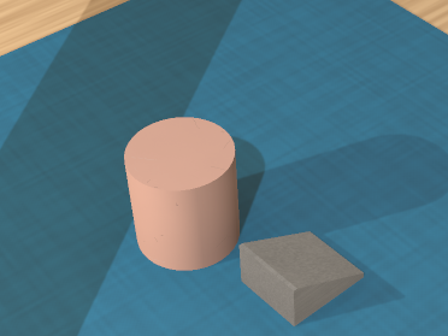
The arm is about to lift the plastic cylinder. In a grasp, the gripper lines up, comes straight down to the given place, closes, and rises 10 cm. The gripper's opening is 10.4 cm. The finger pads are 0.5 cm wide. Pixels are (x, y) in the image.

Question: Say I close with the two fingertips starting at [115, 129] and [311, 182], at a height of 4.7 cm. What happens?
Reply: It's held firmly, and lifts cleanly.
